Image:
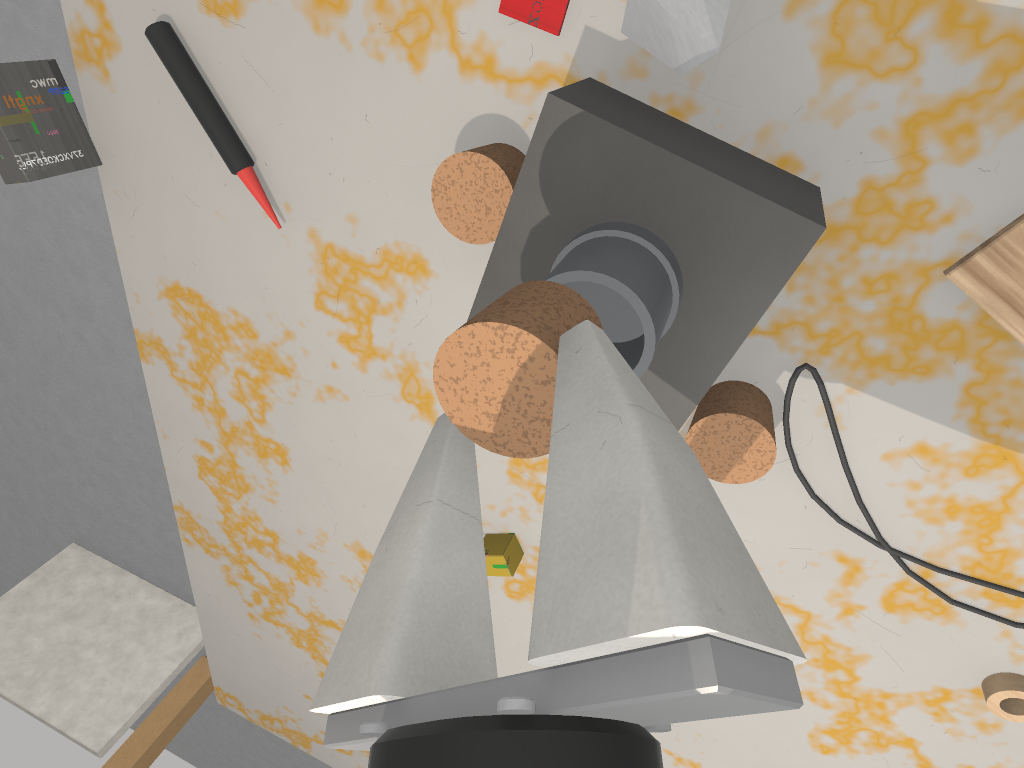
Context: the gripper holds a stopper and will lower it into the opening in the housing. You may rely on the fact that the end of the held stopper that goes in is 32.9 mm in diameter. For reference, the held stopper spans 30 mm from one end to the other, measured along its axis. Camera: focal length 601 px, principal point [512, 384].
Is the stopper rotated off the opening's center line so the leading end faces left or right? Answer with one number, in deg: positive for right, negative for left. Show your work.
Leading end at [547, 336]
20 mm back along its center line: [518, 373]
If it were straight, that would be at [519, 373]
The difference has a component of 0.9 px left
At about 4.09 px/mm, that's 0.9 / 4.09 = 0.2 mm
Its back end leans asin(0.2 / 20) = 1° that way, so its leading end points right
So: 1

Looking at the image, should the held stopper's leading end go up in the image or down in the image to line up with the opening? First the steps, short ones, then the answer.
Leading end at [547, 336], opening at [586, 336]
Gap along the axis ≈ 18.7 mm
Pushed straight in, it lands at [568, 307]
Its miss has a component of 25.5 px up in the image
Scale that way ≈ 3.16 px/mm
Offset = 25.5 / 3.16 = 8.1 mm
So: down
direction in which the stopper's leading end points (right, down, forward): [0.37, -0.49, 0.78]
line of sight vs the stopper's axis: 33°
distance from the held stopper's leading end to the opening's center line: 9.9 mm
